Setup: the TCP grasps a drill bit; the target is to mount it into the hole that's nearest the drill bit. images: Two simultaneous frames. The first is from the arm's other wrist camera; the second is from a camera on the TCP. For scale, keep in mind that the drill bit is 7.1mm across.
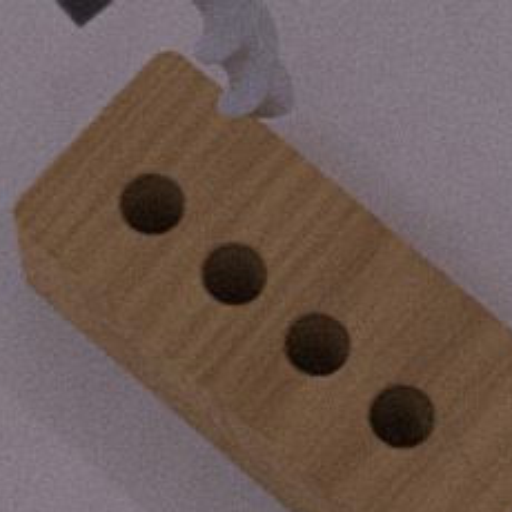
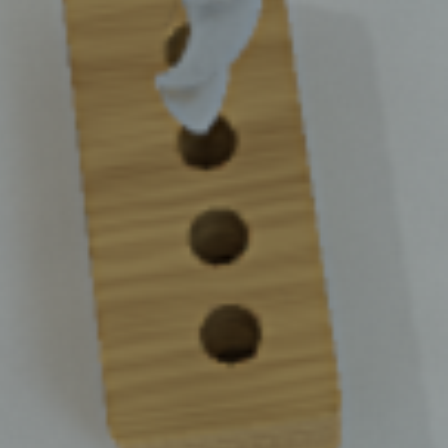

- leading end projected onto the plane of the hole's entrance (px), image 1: [228, 257]
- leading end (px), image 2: [183, 104]

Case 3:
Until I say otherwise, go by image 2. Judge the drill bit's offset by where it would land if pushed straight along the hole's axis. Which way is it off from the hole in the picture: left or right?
Left
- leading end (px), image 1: [257, 100]
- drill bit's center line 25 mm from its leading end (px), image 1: [226, 23]
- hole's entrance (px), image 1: [235, 272]
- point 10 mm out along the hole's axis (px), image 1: [240, 244]
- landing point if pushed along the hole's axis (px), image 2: [213, 249]
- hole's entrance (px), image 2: [218, 235]

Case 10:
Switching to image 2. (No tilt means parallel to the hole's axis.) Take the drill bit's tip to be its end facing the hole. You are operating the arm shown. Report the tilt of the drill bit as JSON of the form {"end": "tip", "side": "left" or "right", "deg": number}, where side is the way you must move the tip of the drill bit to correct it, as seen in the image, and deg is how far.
{"end": "tip", "side": "right", "deg": 13}

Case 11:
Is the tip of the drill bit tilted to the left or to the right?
The tip is tilted to the left.

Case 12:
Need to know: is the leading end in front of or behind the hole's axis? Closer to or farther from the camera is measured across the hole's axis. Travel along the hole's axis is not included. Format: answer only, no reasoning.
in front

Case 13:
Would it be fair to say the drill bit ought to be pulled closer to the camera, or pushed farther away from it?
pushed
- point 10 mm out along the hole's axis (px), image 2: [212, 207]

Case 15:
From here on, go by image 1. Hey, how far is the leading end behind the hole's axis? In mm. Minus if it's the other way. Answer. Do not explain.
+1.6
